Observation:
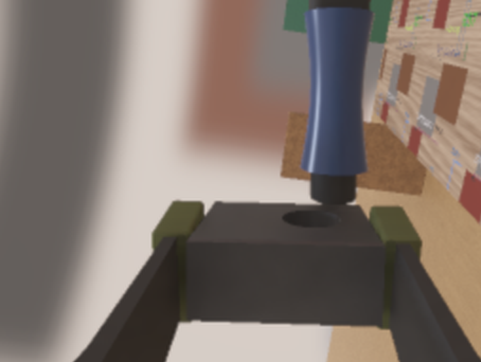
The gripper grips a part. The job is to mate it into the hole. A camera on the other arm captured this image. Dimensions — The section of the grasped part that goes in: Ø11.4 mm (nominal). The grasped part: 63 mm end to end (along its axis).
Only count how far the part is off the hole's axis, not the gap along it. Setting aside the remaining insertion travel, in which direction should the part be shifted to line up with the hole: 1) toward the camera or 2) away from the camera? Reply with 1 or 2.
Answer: 1
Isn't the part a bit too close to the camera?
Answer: No
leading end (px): (332, 198)
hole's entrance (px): (311, 218)
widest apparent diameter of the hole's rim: 59 px
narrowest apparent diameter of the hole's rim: 18 px
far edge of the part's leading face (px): (332, 193)
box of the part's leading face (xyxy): [310, 192, 355, 204]
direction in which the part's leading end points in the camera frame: [-0.02, 1.00, 0.09]
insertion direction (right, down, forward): [-0.02, 1.00, 0.07]
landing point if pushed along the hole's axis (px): (332, 205)
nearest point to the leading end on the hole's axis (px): (311, 210)
